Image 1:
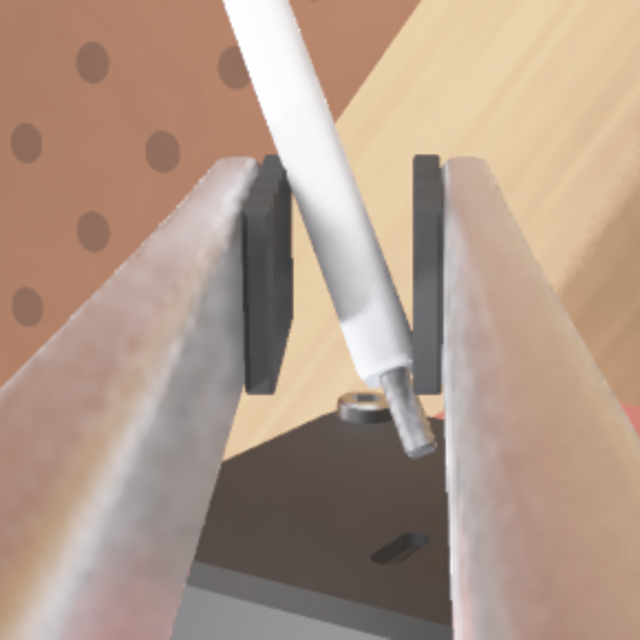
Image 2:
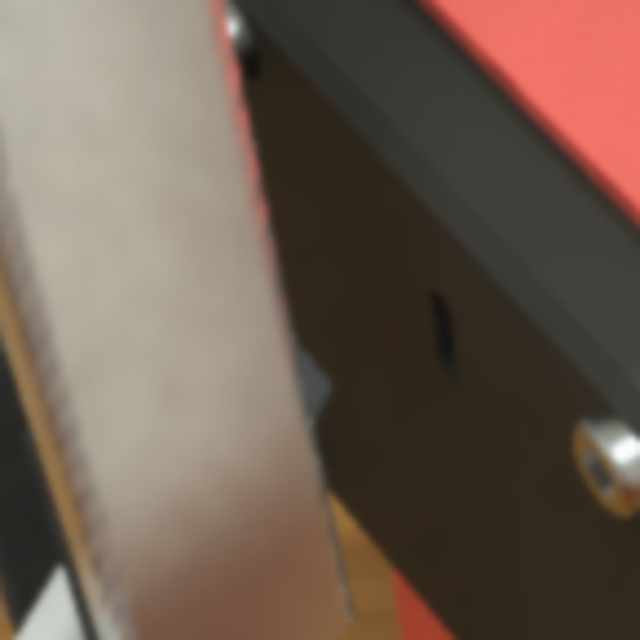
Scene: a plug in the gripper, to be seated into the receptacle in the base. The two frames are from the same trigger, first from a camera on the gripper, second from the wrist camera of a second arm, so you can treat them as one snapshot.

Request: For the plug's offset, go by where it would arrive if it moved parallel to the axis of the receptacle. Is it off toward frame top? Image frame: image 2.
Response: Yes
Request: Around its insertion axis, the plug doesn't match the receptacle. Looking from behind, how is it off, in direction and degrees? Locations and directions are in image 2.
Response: Counter-clockwise by 26.6°
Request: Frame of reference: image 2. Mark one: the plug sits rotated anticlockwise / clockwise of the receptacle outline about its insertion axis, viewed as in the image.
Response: anticlockwise
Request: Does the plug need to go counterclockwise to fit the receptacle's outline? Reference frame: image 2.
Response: No
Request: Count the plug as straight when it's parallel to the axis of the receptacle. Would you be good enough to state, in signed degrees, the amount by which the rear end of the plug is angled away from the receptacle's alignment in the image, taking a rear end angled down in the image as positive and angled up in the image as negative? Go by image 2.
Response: +28.4°
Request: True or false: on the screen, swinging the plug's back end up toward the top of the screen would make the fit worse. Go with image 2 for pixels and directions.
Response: False
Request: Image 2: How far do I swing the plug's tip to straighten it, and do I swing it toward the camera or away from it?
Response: 14.5°, toward the camera
